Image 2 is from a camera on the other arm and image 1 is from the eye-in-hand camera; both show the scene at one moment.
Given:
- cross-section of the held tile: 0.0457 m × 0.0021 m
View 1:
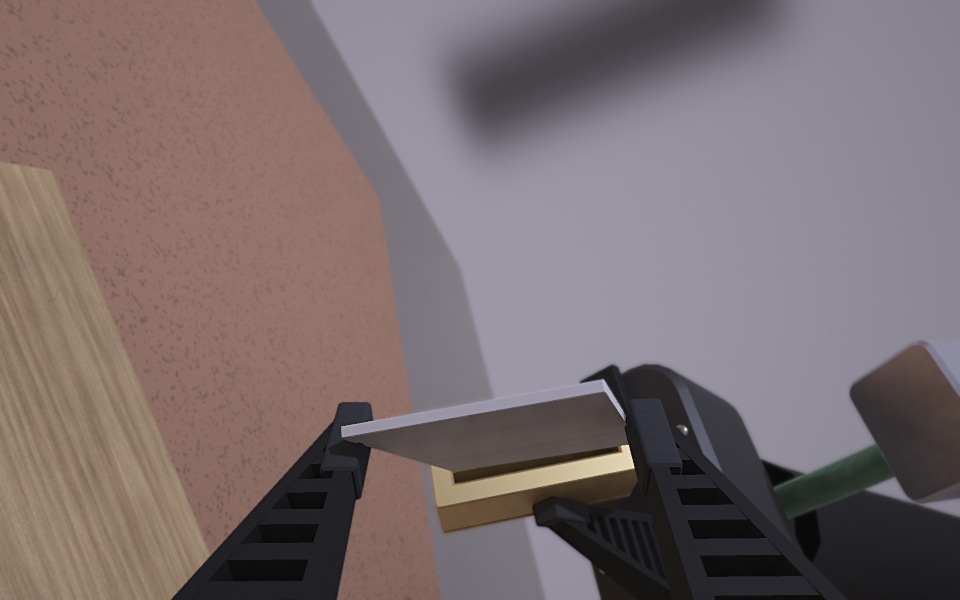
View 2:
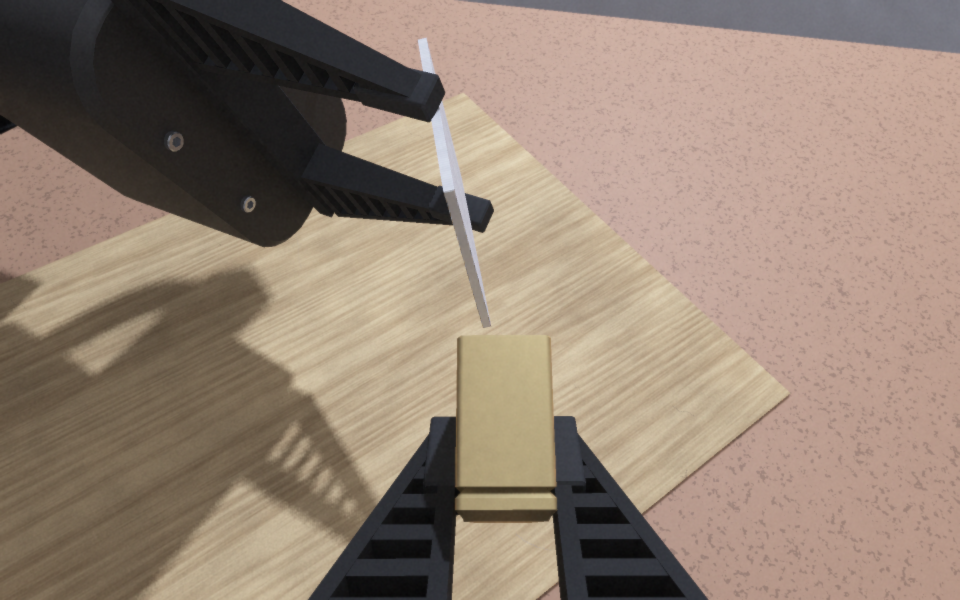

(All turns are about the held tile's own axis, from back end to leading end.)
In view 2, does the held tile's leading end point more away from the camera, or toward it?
toward
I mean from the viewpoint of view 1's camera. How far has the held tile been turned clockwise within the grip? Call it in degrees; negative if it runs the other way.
-5.7
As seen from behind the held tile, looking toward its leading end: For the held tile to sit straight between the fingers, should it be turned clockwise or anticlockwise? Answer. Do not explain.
clockwise
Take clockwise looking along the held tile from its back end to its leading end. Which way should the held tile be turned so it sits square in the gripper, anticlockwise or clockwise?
clockwise
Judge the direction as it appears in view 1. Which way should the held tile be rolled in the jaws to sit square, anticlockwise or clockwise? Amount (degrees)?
clockwise, 5.7°
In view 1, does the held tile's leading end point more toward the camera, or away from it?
away
